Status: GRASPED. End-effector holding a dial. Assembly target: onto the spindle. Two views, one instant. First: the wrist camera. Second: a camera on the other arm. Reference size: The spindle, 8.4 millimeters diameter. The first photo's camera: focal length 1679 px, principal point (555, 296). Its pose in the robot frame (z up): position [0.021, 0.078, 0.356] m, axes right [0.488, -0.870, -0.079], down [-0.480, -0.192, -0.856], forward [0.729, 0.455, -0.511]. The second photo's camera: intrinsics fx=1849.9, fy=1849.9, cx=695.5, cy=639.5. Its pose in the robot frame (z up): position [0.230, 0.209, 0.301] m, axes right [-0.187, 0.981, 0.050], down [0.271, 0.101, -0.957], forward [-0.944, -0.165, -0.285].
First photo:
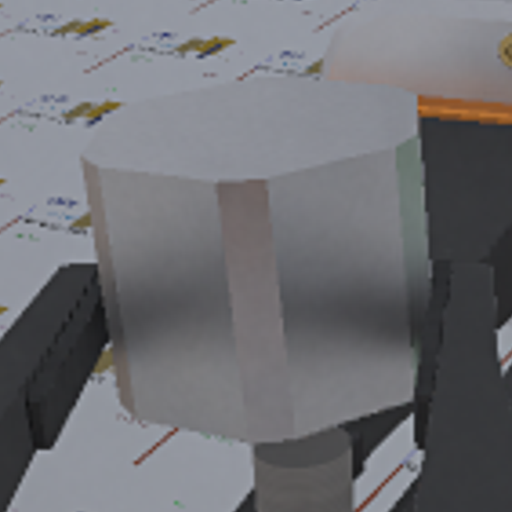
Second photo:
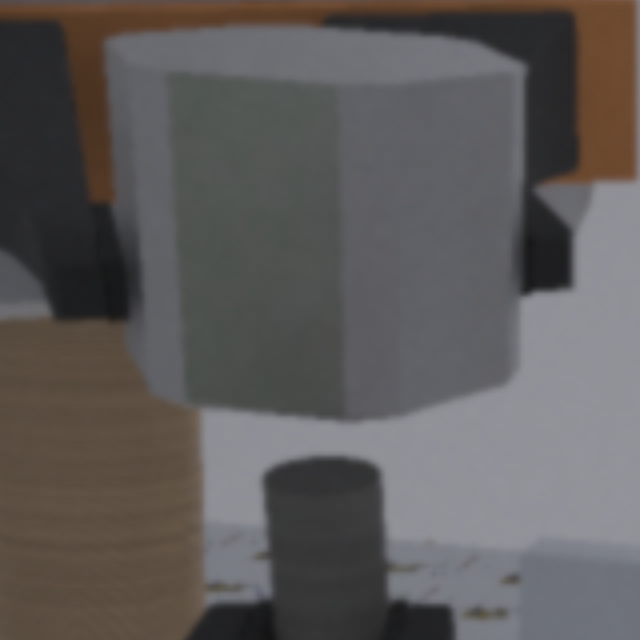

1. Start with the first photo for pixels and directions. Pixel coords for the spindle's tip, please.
(301, 444)
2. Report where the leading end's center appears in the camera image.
(283, 367)
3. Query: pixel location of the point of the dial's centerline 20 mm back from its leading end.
(256, 133)
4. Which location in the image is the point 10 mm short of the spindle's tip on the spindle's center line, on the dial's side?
(294, 336)
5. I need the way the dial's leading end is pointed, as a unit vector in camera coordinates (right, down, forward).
[0.04, 0.92, 0.39]
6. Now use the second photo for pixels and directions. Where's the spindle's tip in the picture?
(322, 475)
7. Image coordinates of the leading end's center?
(324, 362)
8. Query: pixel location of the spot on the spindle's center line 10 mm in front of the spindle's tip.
(312, 338)
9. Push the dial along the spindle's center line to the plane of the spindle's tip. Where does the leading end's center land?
(331, 468)
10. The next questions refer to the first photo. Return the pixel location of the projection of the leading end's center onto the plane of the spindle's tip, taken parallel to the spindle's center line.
(289, 451)
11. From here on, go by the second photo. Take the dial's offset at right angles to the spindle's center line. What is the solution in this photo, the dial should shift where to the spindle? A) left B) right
A
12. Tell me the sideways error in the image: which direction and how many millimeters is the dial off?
Right, 0.6 mm
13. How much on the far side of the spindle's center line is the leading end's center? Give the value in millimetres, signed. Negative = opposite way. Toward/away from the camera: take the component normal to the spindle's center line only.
1.4
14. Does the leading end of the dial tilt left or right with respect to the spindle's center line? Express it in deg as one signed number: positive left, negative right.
2
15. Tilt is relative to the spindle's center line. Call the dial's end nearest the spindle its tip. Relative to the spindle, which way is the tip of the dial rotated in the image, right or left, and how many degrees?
Left, 2 degrees
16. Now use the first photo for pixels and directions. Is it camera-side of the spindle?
Yes.
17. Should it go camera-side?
No.
